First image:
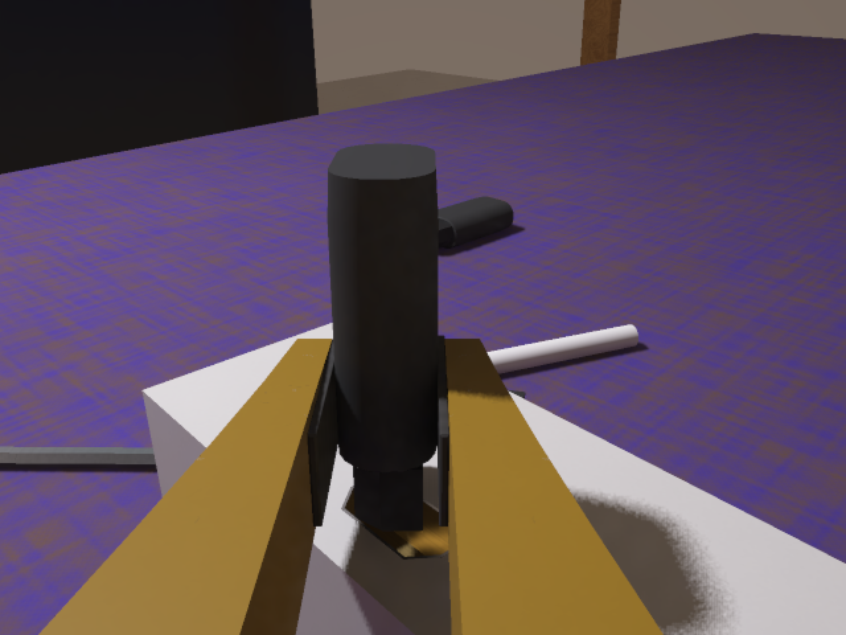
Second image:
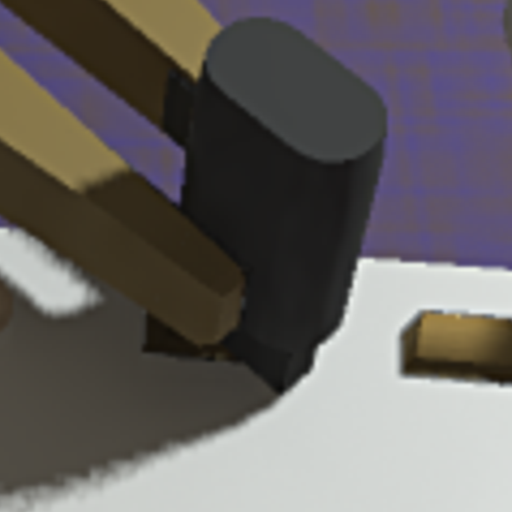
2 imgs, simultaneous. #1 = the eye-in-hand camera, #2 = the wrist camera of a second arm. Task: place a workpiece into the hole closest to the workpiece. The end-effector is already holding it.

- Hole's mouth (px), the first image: [399, 516]
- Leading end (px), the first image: [391, 490]
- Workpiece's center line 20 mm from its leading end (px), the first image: [388, 360]
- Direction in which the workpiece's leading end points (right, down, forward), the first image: [0.00, 0.92, 0.39]
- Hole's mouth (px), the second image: [222, 326]
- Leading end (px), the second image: [249, 325]
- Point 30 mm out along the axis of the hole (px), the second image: [241, 172]
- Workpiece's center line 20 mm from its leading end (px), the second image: [267, 229]
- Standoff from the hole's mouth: 2 mm
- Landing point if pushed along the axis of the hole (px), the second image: [247, 336]
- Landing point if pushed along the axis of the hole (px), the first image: [391, 503]

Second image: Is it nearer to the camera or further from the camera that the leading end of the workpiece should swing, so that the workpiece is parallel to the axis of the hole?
Nearer

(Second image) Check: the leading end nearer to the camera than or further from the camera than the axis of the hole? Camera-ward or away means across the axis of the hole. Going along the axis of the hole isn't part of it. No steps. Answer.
Nearer

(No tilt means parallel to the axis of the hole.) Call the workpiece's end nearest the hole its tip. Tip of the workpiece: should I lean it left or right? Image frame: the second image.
Right.

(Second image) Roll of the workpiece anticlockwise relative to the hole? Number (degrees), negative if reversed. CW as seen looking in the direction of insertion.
-41

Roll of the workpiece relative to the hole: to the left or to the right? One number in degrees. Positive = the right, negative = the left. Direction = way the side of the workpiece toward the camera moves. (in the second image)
-41

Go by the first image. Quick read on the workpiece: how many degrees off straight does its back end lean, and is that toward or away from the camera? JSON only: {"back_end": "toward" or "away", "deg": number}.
{"back_end": "away", "deg": 3}

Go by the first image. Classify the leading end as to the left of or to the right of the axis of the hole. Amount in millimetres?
1 mm left
